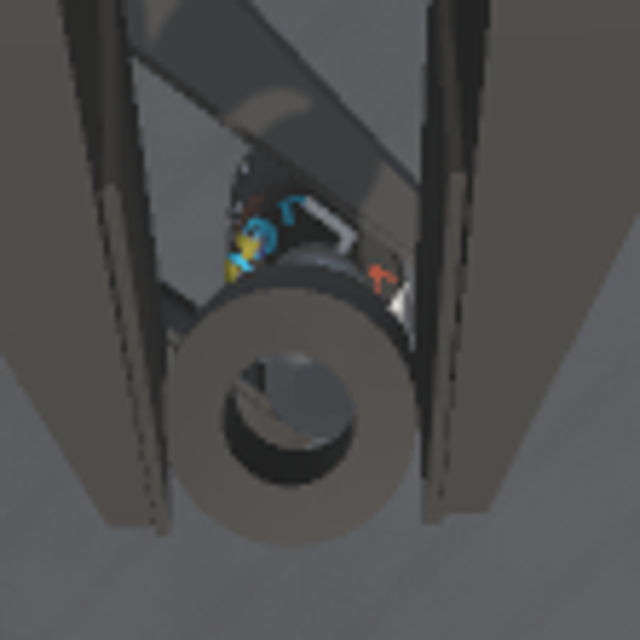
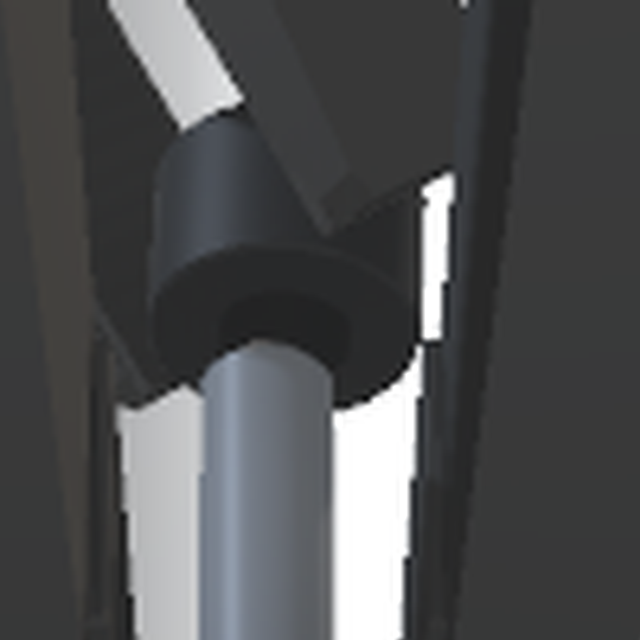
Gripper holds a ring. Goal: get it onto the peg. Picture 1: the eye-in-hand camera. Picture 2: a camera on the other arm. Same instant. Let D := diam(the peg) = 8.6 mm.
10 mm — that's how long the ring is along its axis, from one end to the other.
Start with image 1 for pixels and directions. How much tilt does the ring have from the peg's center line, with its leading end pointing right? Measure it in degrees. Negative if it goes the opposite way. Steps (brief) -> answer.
Leading end at (297, 386)
10 mm back along its center line: (288, 420)
If it were straight, that would be at (298, 419)
The difference has a component of 10.1 px left
At about 14.59 px/mm, that's 10.1 / 14.59 = 0.7 mm
Its rear end leans asin(0.7 / 10) = 4° that way, so its leading end points right
Final answer: +4
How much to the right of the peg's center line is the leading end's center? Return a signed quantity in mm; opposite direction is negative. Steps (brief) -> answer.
Leading end at (297, 386), peg at (323, 385)
Gap along the axis ≈ 0.7 mm
Pushed straight on, it lands at (297, 384)
Its miss has a component of 26.8 px left
Scale that way ≈ 13.75 px/mm
Offset = 26.8 / 13.75 = 1.9 mm
Final answer: -1.9
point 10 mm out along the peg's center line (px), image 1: (327, 417)
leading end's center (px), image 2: (284, 338)
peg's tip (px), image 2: (267, 365)
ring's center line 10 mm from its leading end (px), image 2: (291, 199)
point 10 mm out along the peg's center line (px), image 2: (267, 232)
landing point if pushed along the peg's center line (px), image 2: (284, 348)
